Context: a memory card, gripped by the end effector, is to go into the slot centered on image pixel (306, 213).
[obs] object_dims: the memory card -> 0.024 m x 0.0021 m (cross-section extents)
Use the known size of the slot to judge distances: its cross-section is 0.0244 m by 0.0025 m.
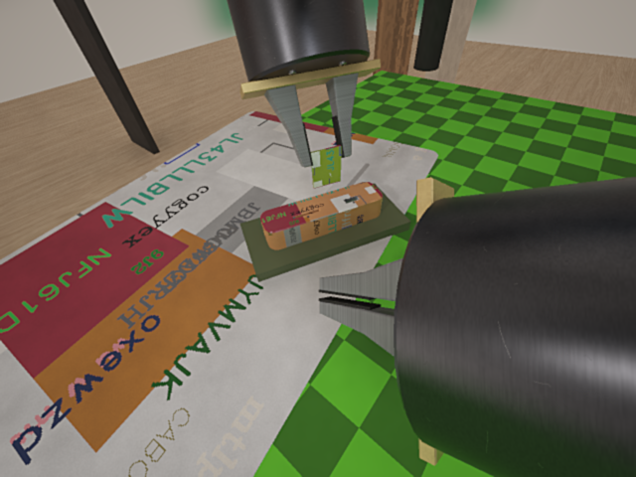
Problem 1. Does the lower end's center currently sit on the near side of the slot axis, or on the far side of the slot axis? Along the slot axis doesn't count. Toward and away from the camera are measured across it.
far side
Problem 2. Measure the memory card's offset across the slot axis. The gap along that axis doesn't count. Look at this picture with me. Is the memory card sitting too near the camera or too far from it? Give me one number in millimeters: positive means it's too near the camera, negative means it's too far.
-7.5 mm
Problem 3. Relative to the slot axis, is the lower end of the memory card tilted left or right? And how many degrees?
0.0 degrees
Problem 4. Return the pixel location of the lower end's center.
[327, 184]
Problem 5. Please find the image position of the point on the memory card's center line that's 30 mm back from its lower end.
[325, 151]
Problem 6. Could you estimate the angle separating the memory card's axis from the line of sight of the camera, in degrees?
53.9 degrees
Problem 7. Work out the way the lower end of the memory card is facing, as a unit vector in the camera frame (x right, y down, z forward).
[0.05, 0.69, 0.72]
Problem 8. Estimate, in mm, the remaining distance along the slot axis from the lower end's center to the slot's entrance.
23.7 mm
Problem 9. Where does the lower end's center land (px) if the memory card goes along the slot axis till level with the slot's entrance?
[327, 206]
